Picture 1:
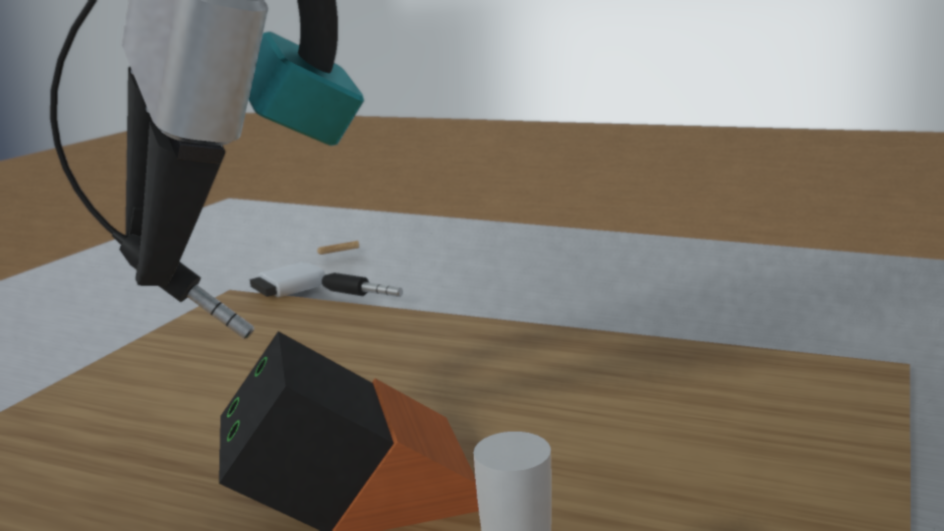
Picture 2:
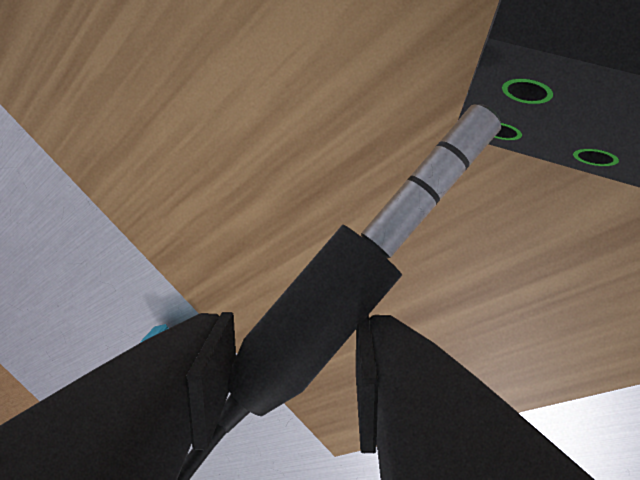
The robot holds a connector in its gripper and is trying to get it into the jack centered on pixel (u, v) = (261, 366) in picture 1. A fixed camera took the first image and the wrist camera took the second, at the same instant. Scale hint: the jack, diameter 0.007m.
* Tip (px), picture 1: [250, 334]
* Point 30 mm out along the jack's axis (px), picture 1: [193, 331]
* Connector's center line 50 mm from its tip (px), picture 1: [150, 259]
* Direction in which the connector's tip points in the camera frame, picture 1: [0.80, 0.60, 0.02]
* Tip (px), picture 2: [488, 114]
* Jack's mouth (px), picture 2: [527, 91]
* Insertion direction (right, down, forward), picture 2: [0.34, -0.94, 0.07]
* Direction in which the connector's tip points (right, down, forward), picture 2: [0.65, -0.76, 0.03]
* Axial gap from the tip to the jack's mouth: 9.6 mm
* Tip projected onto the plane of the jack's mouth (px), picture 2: [506, 62]
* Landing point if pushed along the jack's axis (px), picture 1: [271, 345]
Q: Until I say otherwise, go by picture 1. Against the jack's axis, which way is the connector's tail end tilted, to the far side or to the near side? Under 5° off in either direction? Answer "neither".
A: Far side
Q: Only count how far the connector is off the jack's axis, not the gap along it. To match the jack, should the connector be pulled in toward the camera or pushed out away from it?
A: Pulled in
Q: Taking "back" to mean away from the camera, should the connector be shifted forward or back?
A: forward
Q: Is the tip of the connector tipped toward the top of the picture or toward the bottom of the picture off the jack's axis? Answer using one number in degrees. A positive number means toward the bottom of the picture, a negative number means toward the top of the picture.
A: 8
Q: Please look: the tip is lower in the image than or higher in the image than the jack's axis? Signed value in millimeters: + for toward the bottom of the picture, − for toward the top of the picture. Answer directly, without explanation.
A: -9.3
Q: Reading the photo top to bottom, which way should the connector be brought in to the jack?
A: Toward the bottom
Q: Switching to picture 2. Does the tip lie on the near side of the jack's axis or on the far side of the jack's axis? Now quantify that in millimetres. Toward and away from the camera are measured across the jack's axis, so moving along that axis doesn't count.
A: Near side, 8.5 mm
